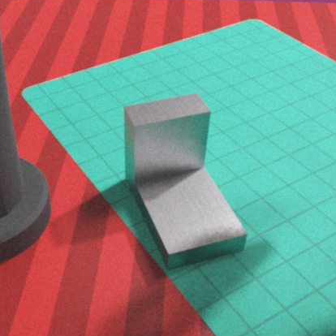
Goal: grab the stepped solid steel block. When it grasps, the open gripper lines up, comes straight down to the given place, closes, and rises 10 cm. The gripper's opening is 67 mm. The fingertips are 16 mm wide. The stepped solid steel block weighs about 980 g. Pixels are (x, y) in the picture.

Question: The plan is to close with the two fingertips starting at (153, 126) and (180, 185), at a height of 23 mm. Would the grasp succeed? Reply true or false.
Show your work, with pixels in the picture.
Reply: Way in: clear.
The fingers overlap it by 40 mm from their tips.
Width at the pads: 23 mm
Once gripped, the pads press on it head-on.
Weight: about 980 g
Center of mass: (174, 175), 18 mm horizontally from the middle of where it's gripped
The pads can hold that.
Answer: true
